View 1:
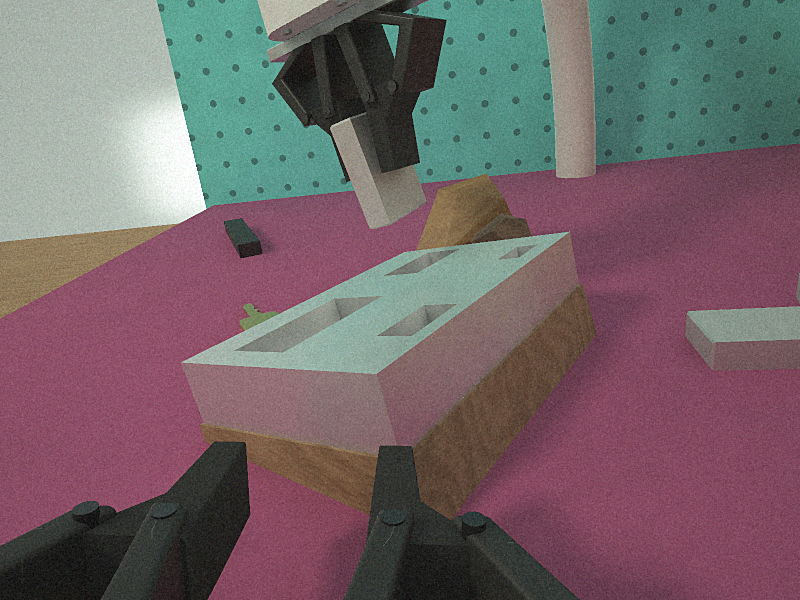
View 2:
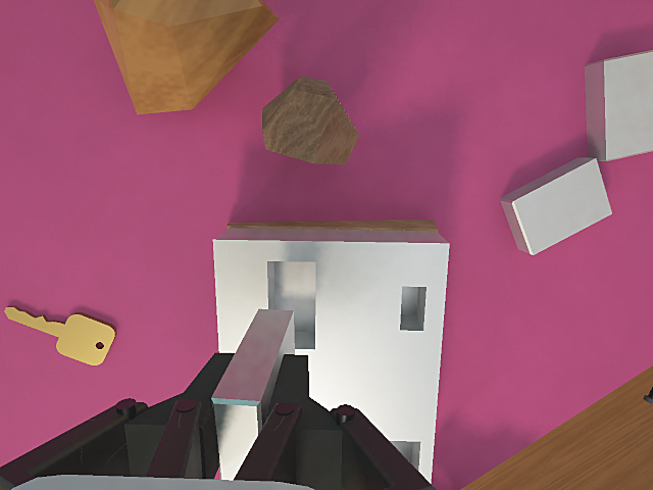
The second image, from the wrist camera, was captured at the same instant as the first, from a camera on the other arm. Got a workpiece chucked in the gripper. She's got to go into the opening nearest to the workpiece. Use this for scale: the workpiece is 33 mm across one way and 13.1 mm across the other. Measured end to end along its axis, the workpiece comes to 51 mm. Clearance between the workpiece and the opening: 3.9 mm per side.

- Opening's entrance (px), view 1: (422, 262)
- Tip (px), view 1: (399, 216)
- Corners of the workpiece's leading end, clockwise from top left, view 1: (372, 229), (407, 208), (424, 203), (390, 224)
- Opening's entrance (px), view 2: (291, 306)
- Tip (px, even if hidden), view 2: (278, 347)
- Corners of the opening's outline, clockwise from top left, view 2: (267, 261), (315, 262), (315, 349), (269, 348)
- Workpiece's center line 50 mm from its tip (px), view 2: (239, 451)
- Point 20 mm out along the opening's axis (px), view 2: (285, 325)
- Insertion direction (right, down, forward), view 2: [0.03, -0.23, 0.97]
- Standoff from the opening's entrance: 26 mm
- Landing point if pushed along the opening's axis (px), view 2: (287, 319)
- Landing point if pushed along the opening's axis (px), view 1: (412, 266)
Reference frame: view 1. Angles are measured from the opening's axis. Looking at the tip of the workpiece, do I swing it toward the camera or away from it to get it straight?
Toward
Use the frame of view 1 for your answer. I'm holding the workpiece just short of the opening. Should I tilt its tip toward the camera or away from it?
Toward the camera.
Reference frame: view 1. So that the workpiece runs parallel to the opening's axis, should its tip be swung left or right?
Left
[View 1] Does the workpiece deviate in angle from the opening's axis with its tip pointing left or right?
Right
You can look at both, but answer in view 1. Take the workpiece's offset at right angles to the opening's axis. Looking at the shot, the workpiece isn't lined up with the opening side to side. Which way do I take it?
Right
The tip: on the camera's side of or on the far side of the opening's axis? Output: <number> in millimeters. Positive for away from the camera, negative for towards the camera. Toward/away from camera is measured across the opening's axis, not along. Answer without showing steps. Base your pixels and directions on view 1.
-4
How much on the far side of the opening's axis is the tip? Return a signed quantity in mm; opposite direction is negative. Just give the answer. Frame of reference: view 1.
-4
